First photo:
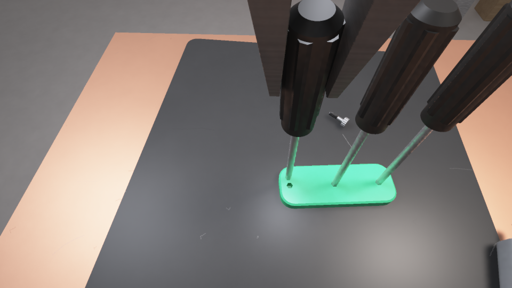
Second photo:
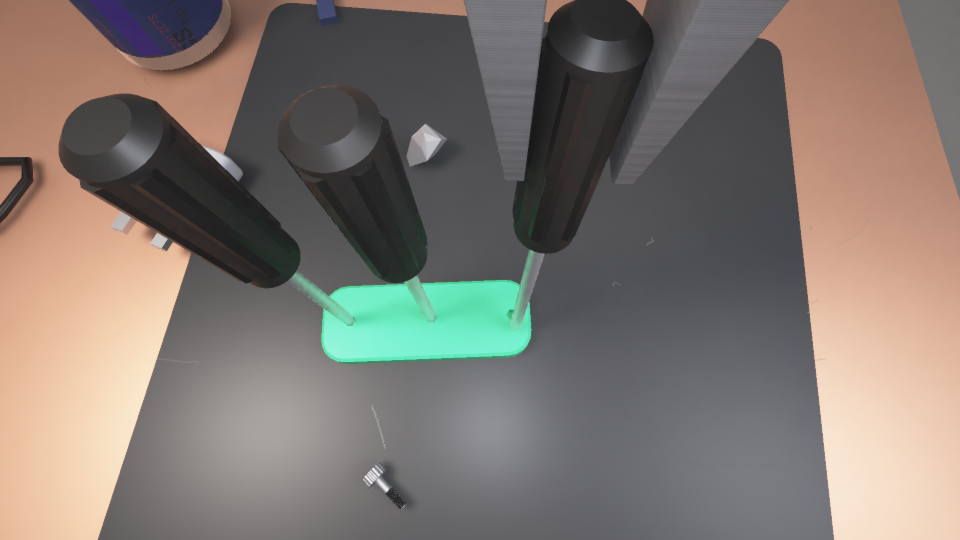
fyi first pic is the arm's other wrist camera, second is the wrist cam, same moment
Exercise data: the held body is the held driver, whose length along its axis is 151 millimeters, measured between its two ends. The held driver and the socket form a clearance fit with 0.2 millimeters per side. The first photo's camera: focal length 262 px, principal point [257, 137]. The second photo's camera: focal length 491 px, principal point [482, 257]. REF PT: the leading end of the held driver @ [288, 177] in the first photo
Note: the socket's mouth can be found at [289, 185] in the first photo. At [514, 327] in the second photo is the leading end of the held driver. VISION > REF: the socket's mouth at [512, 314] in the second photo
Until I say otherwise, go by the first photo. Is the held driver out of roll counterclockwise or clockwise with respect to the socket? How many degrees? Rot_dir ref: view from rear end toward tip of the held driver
clockwise, 5°
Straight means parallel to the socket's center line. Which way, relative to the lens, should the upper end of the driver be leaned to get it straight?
Away from the lens
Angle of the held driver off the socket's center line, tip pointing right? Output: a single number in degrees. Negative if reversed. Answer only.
+1
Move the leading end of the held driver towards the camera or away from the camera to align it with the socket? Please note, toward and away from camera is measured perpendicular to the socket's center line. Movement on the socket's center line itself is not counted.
towards
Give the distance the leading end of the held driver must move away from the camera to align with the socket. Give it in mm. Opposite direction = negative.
-5
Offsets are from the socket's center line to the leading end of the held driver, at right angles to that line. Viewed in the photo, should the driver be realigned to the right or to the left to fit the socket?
Right
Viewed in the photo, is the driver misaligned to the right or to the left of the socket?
Left
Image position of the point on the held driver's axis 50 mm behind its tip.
[292, 152]
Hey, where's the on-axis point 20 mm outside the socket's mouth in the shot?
[292, 174]
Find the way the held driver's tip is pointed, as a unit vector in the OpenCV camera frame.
[0.05, 0.46, 0.89]
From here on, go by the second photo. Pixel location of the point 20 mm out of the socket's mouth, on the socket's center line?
[514, 303]
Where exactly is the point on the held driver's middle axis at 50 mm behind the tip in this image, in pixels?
[528, 281]
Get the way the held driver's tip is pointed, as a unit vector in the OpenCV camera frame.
[-0.03, 0.44, 0.90]
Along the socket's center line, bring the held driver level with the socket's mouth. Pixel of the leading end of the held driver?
[514, 327]
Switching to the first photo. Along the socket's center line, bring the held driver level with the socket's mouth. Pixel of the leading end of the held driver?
[288, 178]
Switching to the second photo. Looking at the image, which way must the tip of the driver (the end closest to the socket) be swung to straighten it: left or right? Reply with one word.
right
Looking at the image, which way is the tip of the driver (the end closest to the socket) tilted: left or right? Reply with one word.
left
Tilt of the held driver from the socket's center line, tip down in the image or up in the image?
down
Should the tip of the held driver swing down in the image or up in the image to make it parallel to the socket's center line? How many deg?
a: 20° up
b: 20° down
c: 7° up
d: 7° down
c
